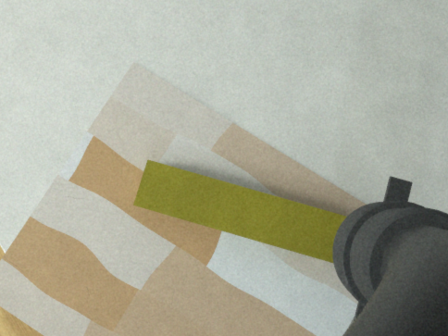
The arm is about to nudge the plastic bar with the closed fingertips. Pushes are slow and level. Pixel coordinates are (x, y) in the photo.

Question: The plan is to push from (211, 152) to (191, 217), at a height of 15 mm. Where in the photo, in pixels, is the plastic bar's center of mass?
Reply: (241, 211)

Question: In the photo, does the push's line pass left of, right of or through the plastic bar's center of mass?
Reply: Left of it

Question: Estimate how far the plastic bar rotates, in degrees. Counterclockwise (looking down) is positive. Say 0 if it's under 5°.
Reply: 26
